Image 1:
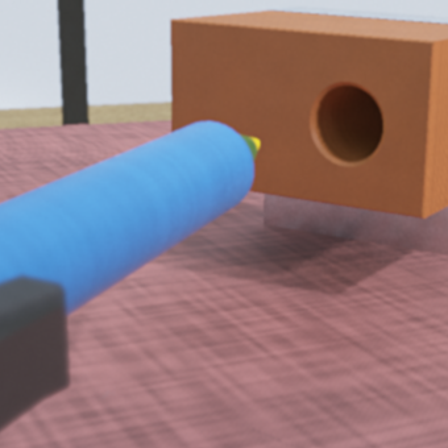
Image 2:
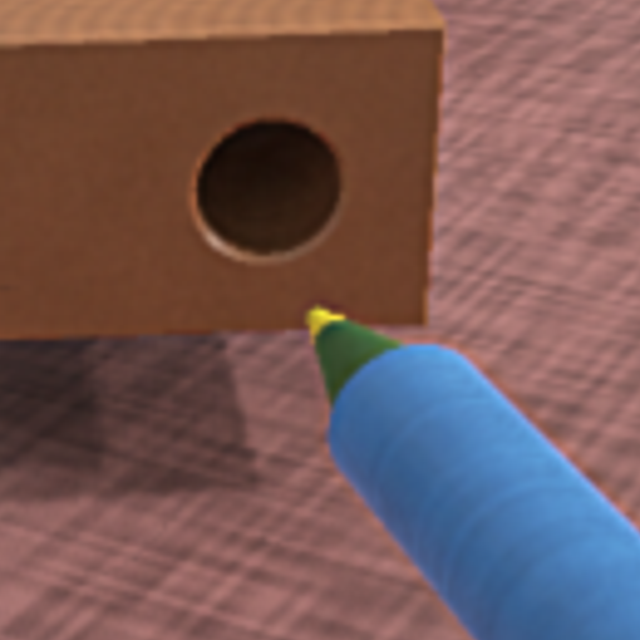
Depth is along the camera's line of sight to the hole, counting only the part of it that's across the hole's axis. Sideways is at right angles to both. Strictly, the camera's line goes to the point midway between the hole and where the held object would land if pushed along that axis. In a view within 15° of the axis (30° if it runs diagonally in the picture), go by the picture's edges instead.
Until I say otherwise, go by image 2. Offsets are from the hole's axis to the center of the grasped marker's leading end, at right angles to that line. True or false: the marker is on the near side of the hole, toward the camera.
True
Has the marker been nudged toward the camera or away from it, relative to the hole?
Toward it
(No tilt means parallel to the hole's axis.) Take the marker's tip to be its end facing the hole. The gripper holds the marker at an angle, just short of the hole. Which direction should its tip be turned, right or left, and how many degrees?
Right, 12 degrees
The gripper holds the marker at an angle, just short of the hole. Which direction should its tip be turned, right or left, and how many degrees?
Right, 12 degrees
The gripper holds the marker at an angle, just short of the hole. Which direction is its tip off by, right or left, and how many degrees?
Left, 12 degrees
